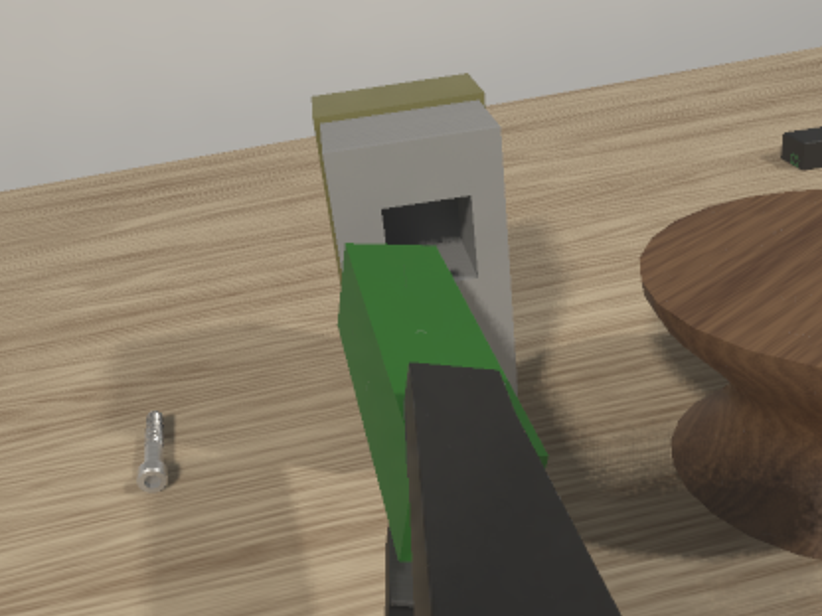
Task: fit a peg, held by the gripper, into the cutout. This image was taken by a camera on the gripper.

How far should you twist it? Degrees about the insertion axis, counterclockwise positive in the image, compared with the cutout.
+13

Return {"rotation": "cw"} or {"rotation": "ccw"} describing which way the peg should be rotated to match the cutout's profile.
{"rotation": "ccw"}

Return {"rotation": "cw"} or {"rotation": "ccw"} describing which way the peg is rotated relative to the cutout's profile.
{"rotation": "cw"}

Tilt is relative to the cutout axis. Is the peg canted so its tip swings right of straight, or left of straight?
Left

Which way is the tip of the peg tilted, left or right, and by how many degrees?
Left, 4 degrees

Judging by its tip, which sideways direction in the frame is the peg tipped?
Left

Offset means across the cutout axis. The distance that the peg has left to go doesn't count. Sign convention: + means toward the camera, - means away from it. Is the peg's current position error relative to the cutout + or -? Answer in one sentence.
The error is -.

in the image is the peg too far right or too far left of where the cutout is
too far left

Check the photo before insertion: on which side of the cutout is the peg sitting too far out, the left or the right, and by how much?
The left, 13.8 mm

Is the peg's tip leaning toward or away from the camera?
It's leaning toward the camera.
